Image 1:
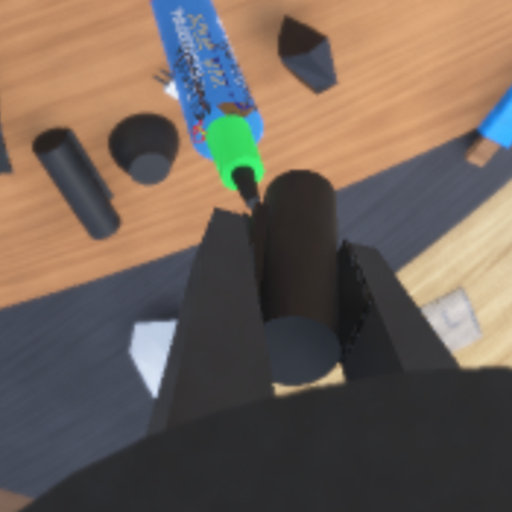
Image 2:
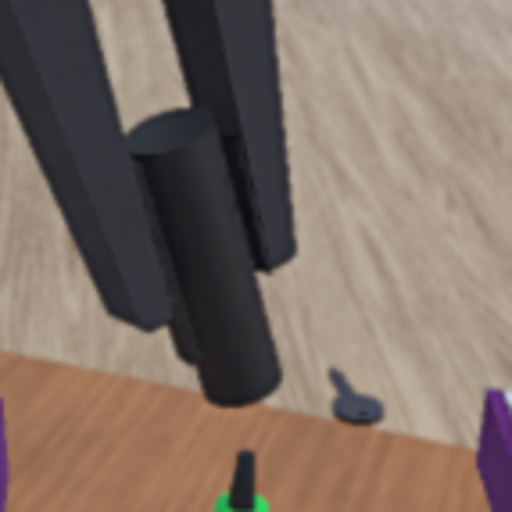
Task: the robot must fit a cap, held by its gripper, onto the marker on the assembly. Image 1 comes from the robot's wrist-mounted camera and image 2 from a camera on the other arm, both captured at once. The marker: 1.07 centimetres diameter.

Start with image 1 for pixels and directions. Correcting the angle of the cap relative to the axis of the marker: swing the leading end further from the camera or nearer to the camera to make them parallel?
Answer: nearer
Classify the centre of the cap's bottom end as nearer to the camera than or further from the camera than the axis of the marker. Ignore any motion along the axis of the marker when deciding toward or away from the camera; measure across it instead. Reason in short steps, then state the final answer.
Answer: Image 1: leading end at (299, 199), marker at (253, 203)
Image 2: leading end at (243, 383), marker at (246, 454)
Let g be the gap along the axis, d the offset away from image 1's camera, and s the offset to the right in image 1
s ≈ 9.1 mm
In image 1 it looks 2.5 mm out along the axis: 0.68 g + 0.74 d - 0.02 s = 2.5
In image 2 it looks 12.2 mm out along the axis: 0.86 g - 0.12 d + 0.49 s = 12.2
Solving: g = 8.4 mm, d = -4.1 mm
=> nearer
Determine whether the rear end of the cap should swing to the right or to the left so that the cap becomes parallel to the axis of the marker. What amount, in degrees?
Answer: right, 13 degrees
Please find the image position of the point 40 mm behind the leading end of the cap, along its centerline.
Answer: (294, 316)
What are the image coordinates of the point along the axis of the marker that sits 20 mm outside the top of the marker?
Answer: (277, 266)
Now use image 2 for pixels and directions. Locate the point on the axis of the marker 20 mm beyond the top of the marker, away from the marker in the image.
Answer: (257, 350)
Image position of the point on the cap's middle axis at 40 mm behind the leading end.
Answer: (184, 185)
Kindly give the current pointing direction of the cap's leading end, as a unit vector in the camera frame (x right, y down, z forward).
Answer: [0.27, 0.74, 0.61]
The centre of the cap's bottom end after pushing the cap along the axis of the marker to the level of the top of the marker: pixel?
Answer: (239, 425)
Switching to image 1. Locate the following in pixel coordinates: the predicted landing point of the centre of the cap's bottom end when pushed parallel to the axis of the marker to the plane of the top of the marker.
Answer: (289, 174)
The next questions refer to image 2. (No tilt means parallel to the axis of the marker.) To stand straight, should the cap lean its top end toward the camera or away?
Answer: away
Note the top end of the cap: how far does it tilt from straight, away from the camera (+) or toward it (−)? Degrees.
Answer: -9°
